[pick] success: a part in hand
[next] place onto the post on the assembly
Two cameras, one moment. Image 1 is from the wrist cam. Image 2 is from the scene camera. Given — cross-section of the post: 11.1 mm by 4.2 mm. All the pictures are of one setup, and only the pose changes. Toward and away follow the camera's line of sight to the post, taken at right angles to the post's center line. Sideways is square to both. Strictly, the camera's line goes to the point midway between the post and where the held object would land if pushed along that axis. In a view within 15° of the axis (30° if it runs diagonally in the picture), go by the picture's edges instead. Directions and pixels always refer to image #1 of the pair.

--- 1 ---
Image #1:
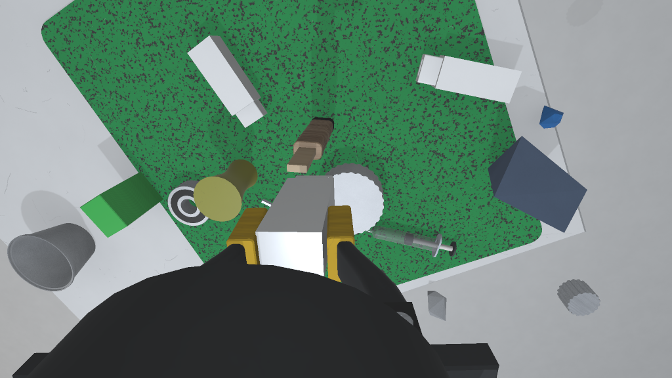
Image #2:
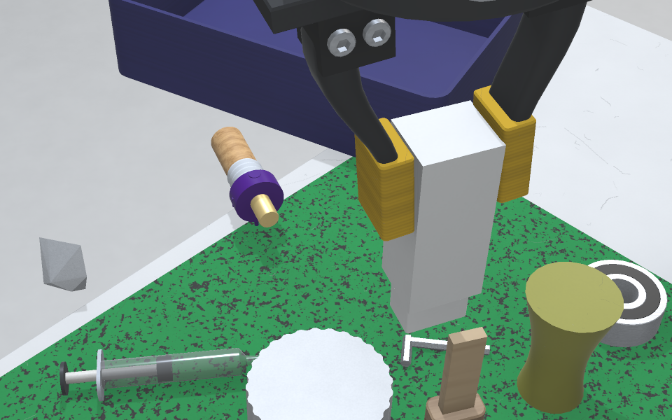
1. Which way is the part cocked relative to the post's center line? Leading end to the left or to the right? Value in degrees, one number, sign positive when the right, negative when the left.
-0.6

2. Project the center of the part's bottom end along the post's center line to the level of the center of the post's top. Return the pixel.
(317, 181)

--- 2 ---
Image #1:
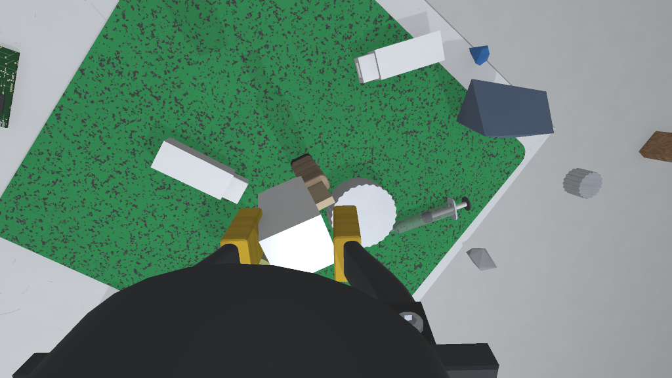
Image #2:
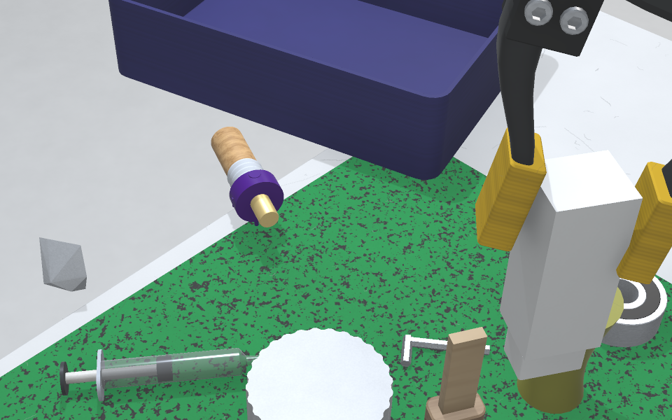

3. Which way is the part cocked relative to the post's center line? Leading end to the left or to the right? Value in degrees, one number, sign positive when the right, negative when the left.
-0.7

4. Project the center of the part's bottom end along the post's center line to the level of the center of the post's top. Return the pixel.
(284, 193)

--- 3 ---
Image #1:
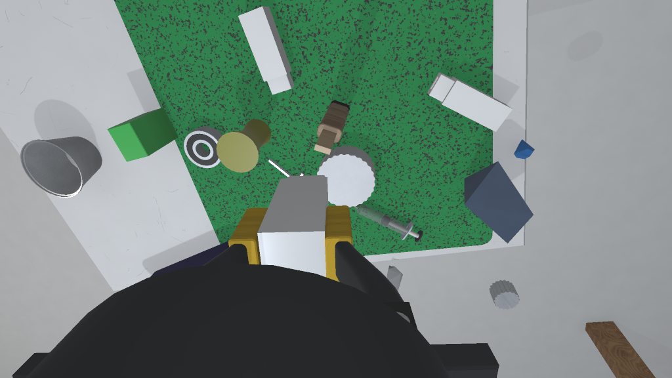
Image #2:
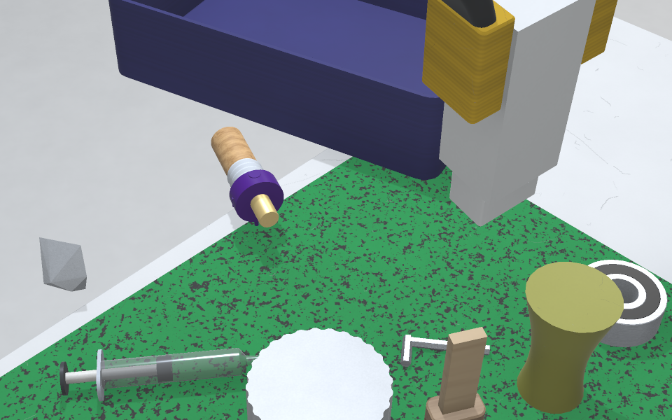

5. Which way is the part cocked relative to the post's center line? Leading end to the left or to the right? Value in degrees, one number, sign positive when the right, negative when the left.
-3.9

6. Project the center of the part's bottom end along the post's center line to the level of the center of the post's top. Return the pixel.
(322, 149)
